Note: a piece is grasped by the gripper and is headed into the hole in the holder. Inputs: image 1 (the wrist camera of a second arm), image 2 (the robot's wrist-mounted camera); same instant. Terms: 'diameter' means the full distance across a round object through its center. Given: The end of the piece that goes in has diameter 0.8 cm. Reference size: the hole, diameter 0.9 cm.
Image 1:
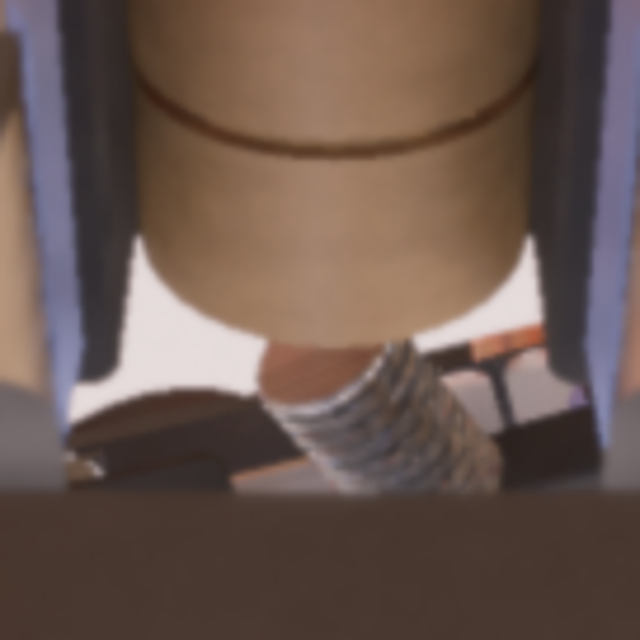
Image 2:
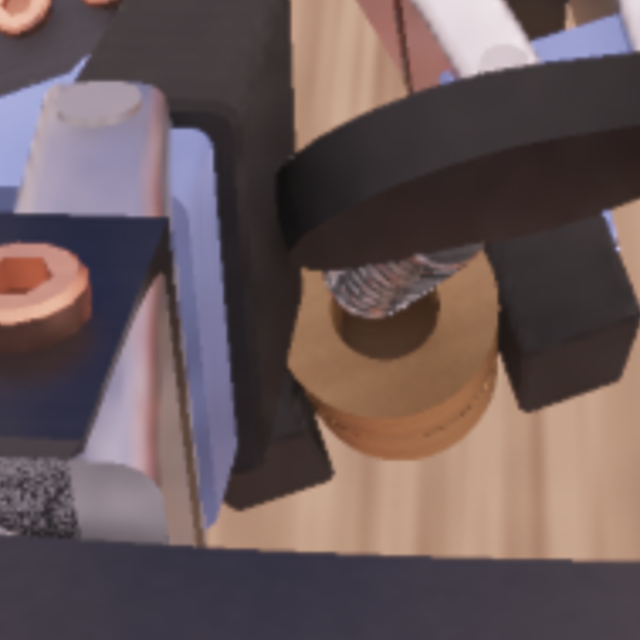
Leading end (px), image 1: (320, 347)
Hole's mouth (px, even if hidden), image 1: (334, 226)
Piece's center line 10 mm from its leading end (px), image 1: (415, 466)
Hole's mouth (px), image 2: (384, 306)
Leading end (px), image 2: (365, 271)
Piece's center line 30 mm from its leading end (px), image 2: (568, 126)
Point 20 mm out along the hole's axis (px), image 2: (366, 236)
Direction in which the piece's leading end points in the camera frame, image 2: [-0.51, 0.34, 0.79]
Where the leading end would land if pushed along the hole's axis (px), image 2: (371, 292)
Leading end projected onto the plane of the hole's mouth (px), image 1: (319, 245)
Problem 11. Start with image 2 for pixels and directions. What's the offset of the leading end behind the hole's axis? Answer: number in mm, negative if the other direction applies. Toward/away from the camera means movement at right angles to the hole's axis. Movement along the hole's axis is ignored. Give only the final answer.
1
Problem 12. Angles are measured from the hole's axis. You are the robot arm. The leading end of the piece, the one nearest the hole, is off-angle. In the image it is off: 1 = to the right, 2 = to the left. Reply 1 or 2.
2
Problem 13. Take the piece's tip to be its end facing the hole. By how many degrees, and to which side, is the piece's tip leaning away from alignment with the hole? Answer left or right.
30 degrees, left
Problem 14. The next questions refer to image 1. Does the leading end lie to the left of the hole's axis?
Yes
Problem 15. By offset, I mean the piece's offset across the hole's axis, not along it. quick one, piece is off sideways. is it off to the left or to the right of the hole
to the left
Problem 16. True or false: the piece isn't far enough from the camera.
True
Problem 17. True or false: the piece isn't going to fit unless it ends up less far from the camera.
False
